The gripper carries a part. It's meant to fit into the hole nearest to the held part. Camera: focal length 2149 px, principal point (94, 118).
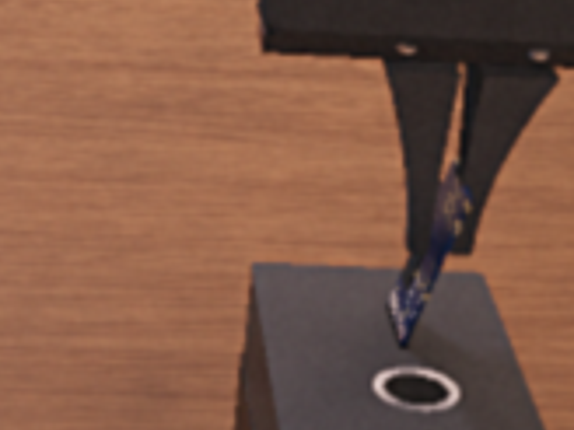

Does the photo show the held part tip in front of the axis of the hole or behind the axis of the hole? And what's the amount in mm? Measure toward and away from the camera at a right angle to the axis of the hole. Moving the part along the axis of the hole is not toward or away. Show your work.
Bottom at (397, 322), hole at (397, 326)
Gap along the axis ≈ 0.5 mm
Pushed straight in, it lands at (397, 324)
Its miss has a component of 2.3 px away from the viewer
Scale that way ≈ 1.63 px/mm
Offset = 2.3 / 1.63 = 1.4 mm
Final answer: Behind, 1.4 mm
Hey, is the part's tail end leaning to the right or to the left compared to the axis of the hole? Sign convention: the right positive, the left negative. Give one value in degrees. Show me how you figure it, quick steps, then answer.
Bottom at (397, 322)
30 mm back along its center line: (439, 230)
If it were straight, that would be at (409, 224)
The difference has a component of 30.6 px to the right
At about 3.73 px/mm, that's 30.6 / 3.73 = 8.2 mm
Its tail end leans asin(8.2 / 30) = 16° that way, so its bottom points to the left
Final answer: 16
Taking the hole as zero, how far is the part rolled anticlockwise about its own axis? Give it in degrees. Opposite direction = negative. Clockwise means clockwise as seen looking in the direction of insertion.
0
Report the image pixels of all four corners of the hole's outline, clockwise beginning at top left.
(387, 304), (394, 305), (408, 349), (400, 348)
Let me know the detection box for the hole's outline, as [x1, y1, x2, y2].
[387, 304, 408, 349]
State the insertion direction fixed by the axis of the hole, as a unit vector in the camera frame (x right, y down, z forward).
[-0.06, 0.93, 0.37]
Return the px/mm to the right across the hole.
3.7
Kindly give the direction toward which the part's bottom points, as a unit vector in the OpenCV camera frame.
[-0.33, 0.87, 0.37]
